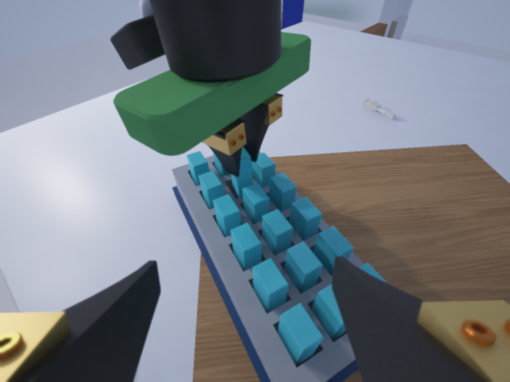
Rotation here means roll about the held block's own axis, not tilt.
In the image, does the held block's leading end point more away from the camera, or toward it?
away
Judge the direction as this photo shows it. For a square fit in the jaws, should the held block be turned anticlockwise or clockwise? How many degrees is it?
29° anticlockwise
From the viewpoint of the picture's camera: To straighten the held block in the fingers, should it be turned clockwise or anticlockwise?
anticlockwise
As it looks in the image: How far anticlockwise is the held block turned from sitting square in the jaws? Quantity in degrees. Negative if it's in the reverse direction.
-29
